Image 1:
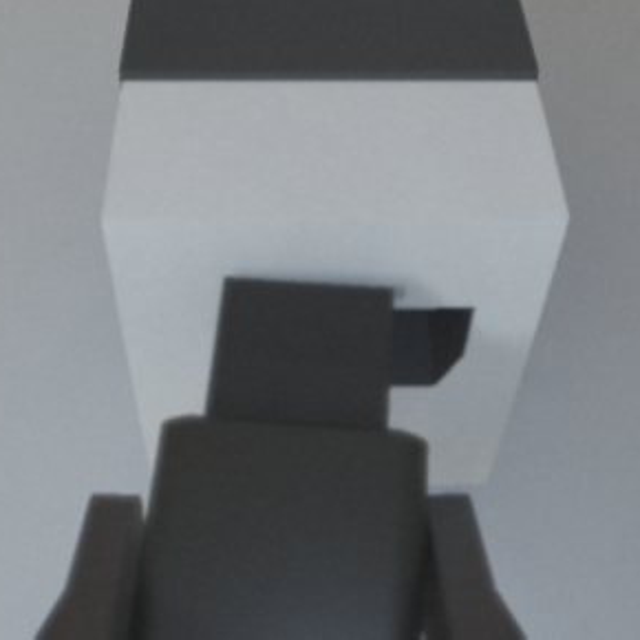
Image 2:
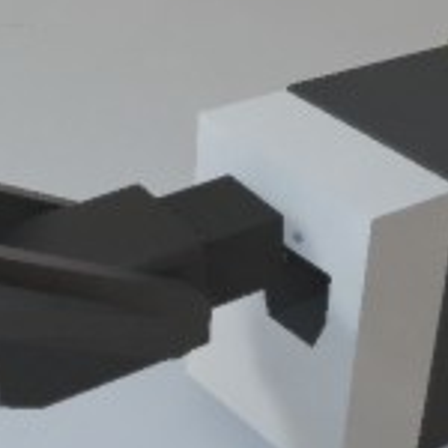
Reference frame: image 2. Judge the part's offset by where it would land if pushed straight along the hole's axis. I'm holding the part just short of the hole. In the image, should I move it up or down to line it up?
down
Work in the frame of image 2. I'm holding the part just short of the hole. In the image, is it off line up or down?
up
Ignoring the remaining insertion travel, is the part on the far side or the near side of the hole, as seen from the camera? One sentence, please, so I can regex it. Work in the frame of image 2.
It is on the far side.
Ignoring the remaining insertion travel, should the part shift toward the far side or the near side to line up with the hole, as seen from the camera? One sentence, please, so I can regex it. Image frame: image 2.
It should shift toward the near side.
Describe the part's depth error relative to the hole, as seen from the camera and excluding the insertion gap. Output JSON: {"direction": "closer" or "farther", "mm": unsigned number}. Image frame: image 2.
{"direction": "farther", "mm": 2}
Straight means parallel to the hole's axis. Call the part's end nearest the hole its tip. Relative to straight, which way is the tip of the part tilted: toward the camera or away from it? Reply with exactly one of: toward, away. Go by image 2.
toward
